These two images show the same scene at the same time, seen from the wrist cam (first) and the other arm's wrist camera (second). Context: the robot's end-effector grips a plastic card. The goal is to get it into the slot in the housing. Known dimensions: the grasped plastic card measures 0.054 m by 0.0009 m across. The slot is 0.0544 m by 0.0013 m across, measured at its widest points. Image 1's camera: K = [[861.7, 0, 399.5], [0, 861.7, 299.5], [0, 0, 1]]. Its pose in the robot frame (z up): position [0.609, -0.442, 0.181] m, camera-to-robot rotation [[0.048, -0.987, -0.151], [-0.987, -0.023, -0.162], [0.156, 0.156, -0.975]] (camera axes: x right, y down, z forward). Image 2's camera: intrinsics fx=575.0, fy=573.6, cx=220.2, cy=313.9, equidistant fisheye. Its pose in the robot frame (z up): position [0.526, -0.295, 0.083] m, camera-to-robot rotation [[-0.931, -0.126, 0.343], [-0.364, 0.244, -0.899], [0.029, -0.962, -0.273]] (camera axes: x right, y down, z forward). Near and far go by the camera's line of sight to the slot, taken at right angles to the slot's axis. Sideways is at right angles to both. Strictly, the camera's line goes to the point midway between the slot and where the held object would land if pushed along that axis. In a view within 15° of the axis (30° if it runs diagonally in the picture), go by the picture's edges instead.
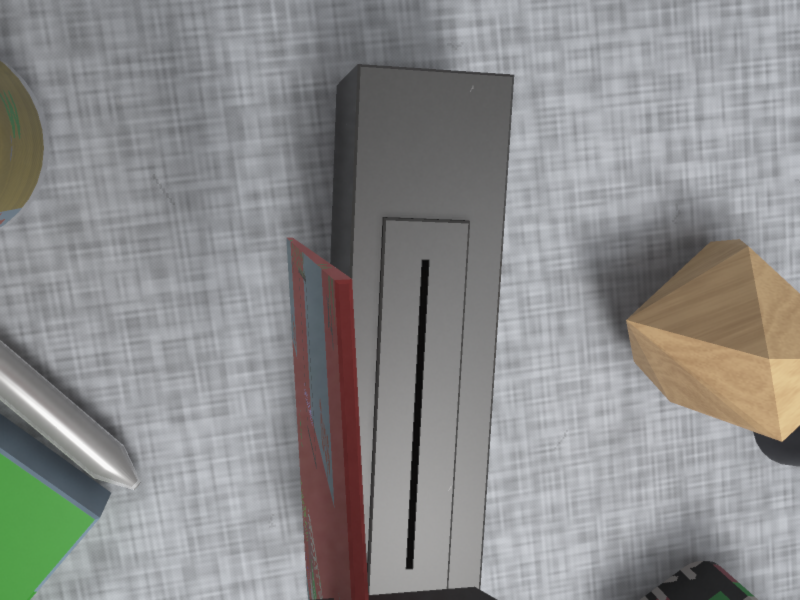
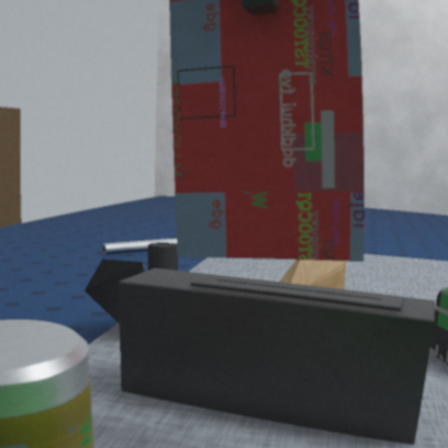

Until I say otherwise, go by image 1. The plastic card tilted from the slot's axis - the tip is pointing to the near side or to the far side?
Far side
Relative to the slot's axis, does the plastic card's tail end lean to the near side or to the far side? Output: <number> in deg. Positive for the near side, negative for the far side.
3.2
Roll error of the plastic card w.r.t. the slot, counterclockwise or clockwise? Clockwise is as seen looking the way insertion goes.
Counterclockwise
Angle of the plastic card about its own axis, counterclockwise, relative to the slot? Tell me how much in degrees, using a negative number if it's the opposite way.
4.8
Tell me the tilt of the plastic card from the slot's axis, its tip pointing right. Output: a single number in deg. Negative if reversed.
-1.3
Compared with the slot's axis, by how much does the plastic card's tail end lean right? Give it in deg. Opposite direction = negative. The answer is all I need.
1.3
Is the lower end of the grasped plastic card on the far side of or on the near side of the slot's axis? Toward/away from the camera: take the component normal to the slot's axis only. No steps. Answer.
Near side
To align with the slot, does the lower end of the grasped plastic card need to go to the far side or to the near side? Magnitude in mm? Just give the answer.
11.8 mm to the far side
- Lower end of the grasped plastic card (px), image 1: (299, 416)
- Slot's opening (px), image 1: (417, 418)
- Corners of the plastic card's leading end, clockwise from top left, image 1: (286, 246), (292, 246), (312, 578), (306, 579)
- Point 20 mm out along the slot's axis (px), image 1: (441, 458)
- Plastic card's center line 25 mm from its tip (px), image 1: (308, 462)
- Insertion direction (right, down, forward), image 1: [-0.16, -0.16, 0.98]
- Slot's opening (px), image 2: (296, 289)
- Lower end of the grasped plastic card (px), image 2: (267, 258)
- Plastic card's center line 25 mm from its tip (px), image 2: (266, 170)
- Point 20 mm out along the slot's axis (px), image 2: (300, 226)
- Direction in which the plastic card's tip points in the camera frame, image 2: [0.03, 0.97, 0.25]
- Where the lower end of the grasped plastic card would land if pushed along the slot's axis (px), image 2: (265, 302)
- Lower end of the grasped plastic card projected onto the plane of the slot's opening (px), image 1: (296, 394)
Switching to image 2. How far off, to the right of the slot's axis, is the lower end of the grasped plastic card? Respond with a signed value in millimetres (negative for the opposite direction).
-9.2
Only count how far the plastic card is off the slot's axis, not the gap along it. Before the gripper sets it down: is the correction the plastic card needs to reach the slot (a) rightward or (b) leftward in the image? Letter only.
a
